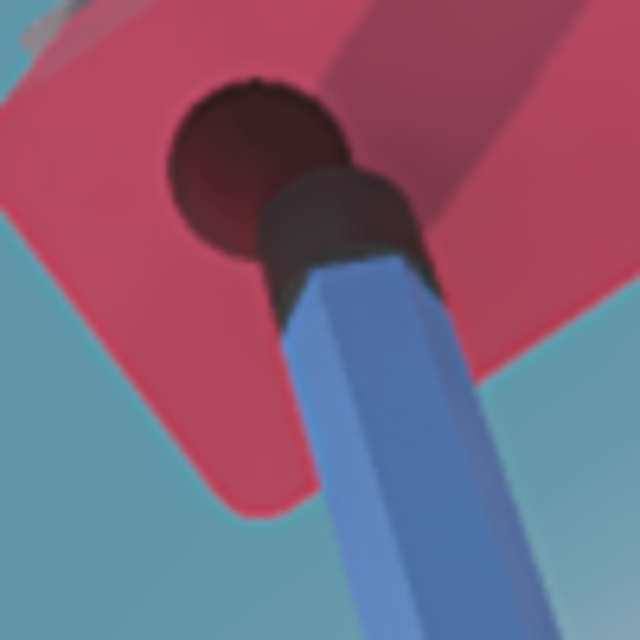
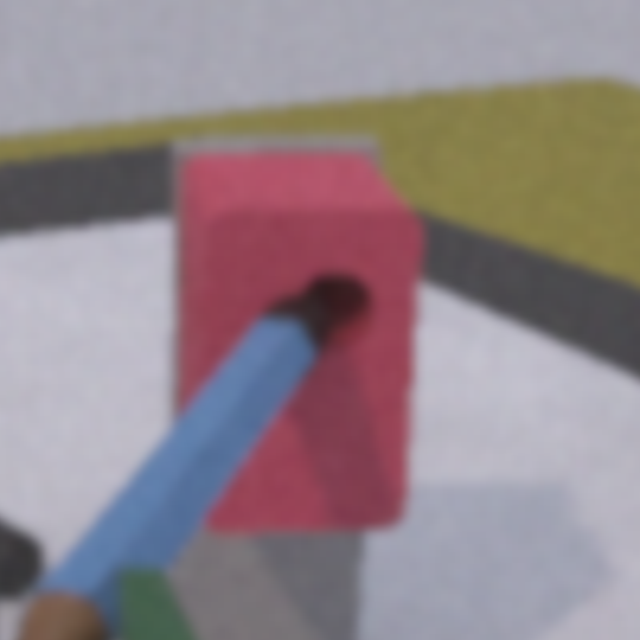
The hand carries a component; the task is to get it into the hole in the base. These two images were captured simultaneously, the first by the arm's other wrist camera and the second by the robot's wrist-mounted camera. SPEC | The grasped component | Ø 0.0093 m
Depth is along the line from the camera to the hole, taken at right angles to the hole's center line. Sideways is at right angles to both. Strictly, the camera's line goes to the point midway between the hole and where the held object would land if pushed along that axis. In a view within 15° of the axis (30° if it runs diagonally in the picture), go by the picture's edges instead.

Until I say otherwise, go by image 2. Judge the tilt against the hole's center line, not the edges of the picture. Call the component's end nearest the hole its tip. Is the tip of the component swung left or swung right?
It's swung right.
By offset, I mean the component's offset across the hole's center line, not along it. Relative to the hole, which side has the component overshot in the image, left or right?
Left
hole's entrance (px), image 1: [260, 171]
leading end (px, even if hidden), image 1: [335, 231]
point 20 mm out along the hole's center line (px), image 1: [225, 249]
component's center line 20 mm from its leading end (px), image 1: [392, 414]
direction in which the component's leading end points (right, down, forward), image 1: [-0.24, -0.58, 0.78]
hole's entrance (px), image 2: [334, 310]
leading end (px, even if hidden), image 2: [297, 327]
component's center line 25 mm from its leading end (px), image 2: [249, 391]
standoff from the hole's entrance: 1.4 mm
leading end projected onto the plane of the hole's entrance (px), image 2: [295, 324]
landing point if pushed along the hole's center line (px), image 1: [336, 226]
